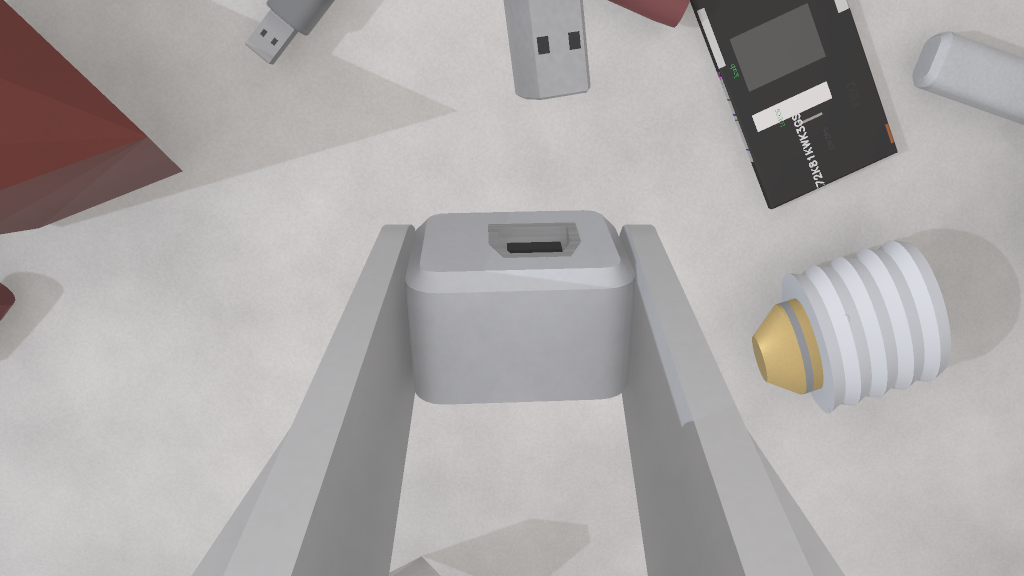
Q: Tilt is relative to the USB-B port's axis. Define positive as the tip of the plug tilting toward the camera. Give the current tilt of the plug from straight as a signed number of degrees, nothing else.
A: 5
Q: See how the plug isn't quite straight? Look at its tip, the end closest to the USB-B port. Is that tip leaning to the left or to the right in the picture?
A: Right
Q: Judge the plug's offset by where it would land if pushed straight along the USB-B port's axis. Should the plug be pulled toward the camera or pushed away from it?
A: pulled
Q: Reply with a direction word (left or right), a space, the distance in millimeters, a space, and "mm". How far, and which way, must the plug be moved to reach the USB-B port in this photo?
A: left 2.3 mm
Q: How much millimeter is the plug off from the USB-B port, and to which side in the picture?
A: 2.3 mm to the right
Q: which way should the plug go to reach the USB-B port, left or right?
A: left
